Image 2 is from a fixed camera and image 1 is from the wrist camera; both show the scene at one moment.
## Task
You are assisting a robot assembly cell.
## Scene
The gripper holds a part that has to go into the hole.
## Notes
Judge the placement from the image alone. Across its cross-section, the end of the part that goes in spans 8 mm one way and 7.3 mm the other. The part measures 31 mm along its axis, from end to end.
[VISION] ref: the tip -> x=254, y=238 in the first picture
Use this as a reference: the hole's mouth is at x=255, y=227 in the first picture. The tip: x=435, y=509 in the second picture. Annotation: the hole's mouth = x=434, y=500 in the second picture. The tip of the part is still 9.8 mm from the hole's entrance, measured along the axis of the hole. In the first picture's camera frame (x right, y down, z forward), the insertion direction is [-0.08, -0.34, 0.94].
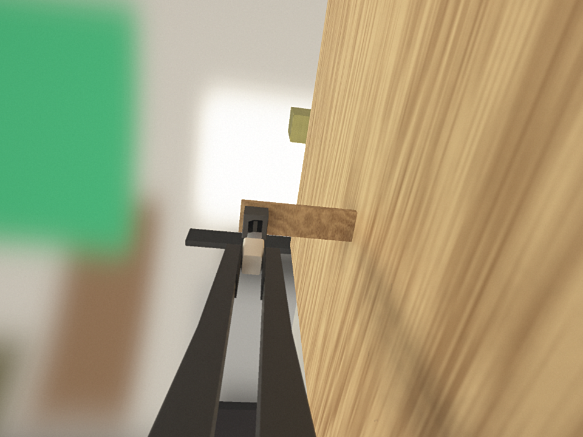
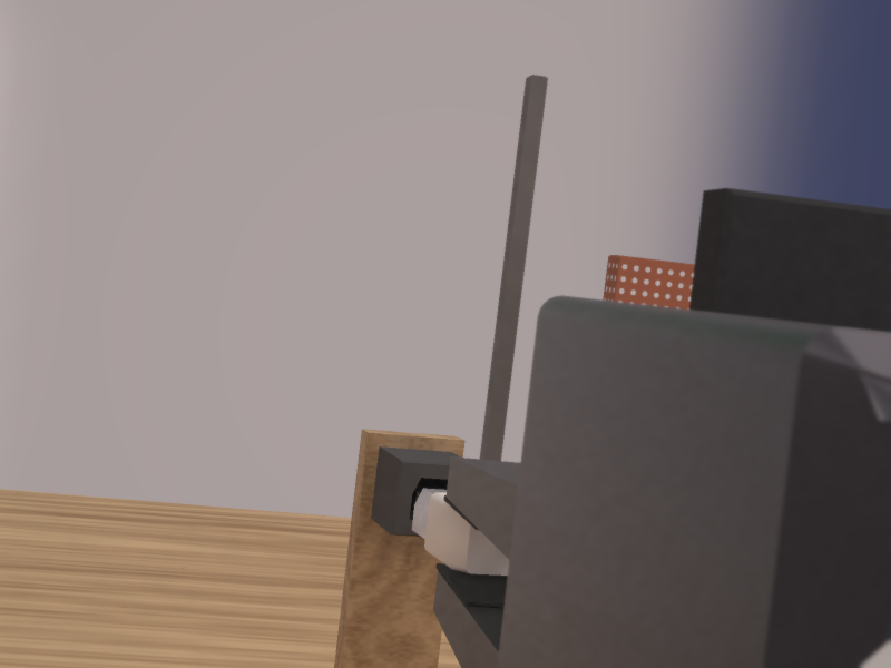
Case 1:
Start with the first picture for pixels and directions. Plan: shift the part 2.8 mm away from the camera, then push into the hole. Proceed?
Not yet. That move goes the wrong way. Shift the part 2.8 mm toward the camera. Then guide it straight in.
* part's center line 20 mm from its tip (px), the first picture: x=252, y=254
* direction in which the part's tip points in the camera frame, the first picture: [-0.06, -0.33, 0.94]
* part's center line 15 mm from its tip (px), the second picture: x=463, y=527
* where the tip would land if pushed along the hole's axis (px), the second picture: x=419, y=498
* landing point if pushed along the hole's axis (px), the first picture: x=254, y=231

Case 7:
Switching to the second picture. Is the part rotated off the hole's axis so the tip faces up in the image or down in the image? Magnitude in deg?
down, 1°
